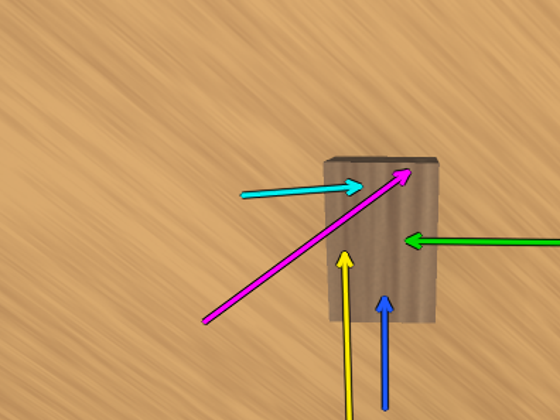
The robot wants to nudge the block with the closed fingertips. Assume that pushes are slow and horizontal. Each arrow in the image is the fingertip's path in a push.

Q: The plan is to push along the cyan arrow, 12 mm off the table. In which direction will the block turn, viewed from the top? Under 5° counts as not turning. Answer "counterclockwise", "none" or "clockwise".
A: clockwise
